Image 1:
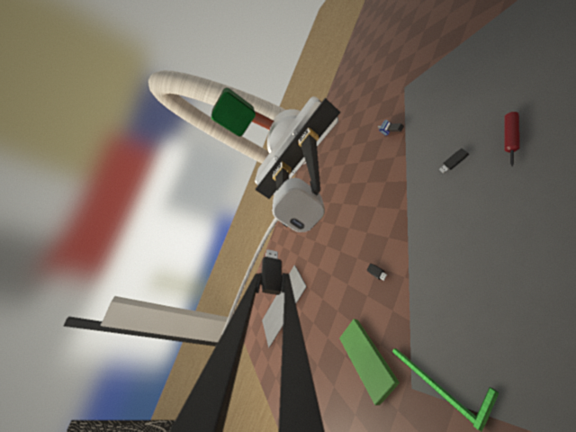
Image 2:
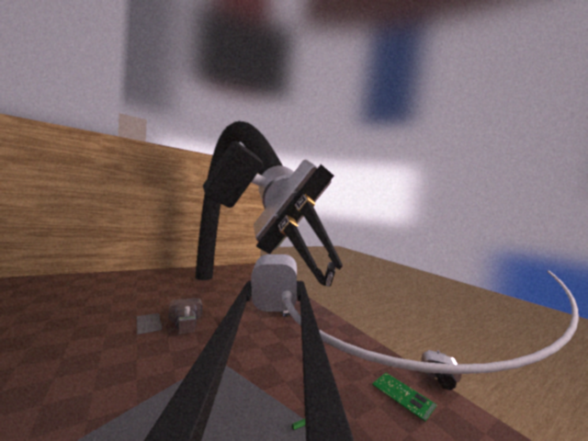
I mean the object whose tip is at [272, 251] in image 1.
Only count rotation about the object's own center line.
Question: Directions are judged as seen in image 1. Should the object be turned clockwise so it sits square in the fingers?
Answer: No
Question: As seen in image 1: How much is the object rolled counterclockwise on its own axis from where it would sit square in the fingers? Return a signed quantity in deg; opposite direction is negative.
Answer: -24
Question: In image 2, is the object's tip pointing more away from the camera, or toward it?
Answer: Toward
